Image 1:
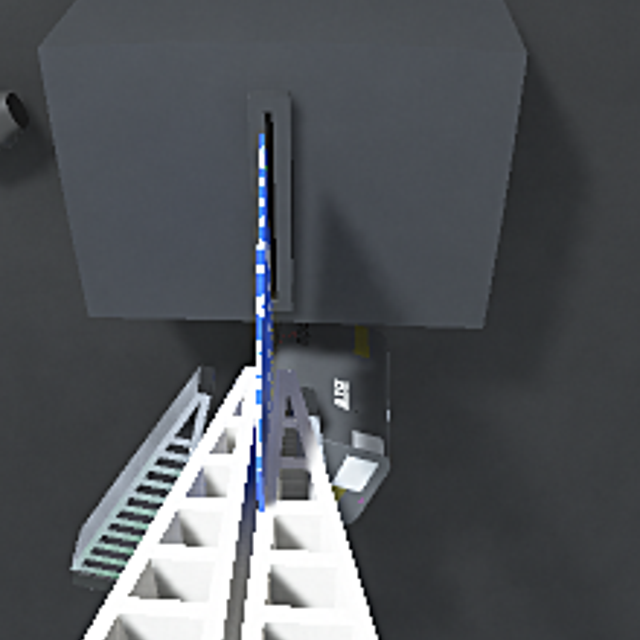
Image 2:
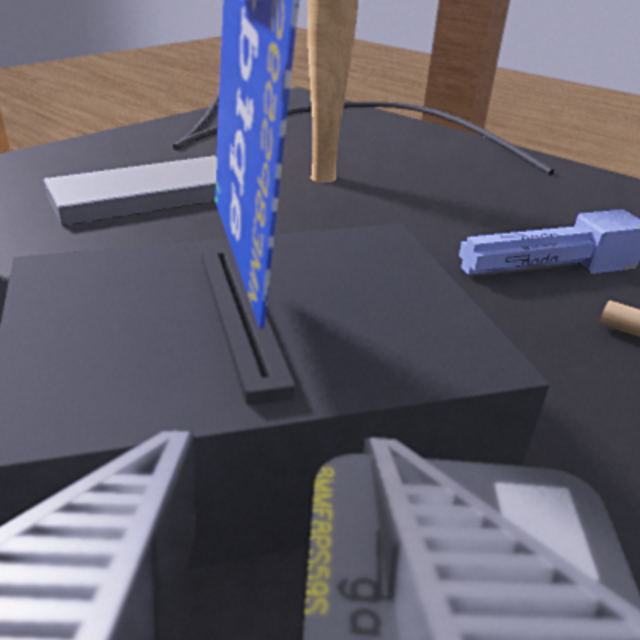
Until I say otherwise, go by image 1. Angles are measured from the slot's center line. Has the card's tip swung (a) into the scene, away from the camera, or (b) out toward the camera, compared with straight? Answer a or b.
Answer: b

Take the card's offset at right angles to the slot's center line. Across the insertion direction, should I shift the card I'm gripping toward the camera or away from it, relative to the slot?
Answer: I should shift it away from the camera.

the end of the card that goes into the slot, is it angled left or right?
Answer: left
